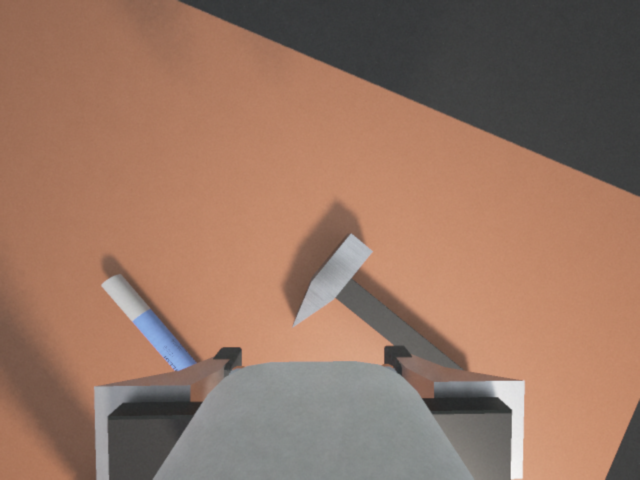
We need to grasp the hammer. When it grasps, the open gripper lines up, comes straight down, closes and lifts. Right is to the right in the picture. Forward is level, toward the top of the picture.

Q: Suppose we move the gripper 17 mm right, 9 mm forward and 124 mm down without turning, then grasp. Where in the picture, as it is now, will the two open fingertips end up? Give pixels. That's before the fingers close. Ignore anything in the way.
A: (299, 281) and (366, 280)

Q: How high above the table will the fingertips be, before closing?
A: 13 mm

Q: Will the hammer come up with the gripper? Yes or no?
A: Yes

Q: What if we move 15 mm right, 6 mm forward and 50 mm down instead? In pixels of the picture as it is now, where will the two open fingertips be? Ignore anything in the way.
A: (289, 308) and (386, 307)

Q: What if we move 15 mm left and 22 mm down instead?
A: (223, 336) and (341, 335)

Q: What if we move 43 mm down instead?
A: (262, 322) and (364, 321)

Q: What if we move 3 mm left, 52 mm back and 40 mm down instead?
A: (257, 415) and (360, 413)

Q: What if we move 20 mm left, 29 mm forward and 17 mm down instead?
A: (207, 279) and (331, 279)

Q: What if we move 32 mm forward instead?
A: (241, 278) and (384, 277)

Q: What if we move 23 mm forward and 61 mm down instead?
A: (267, 277) and (359, 276)

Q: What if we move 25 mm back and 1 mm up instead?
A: (242, 418) and (384, 416)
